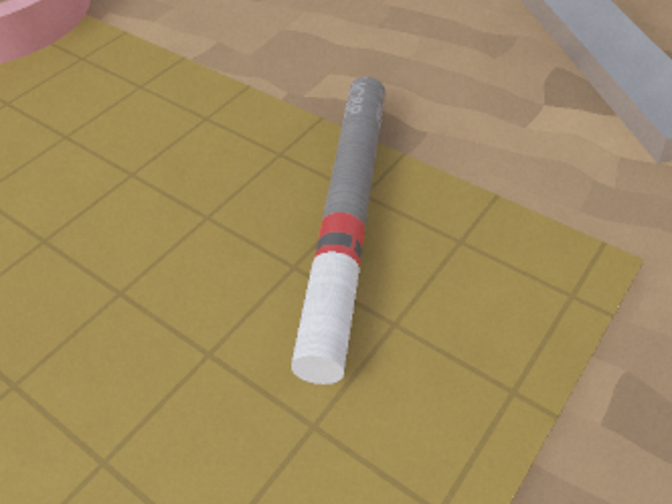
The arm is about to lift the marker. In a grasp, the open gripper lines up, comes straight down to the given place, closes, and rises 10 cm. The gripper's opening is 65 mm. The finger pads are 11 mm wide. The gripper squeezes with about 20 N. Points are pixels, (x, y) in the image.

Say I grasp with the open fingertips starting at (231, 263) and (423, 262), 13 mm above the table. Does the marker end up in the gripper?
No
